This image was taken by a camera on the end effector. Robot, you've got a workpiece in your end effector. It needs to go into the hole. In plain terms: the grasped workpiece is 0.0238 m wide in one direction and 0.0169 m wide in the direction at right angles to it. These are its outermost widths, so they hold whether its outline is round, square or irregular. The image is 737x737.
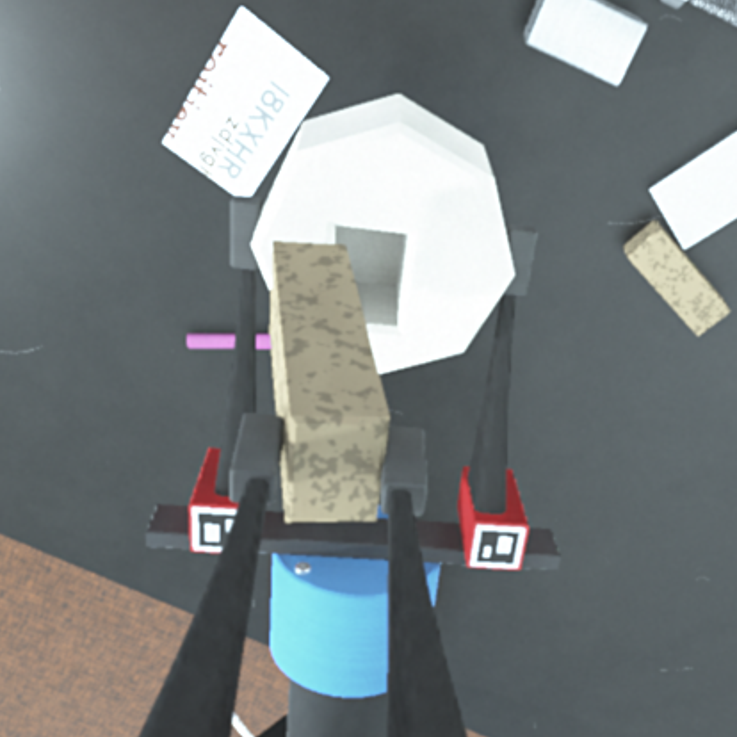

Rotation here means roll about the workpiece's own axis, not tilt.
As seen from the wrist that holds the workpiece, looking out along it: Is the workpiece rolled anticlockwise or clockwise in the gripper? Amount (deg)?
0°
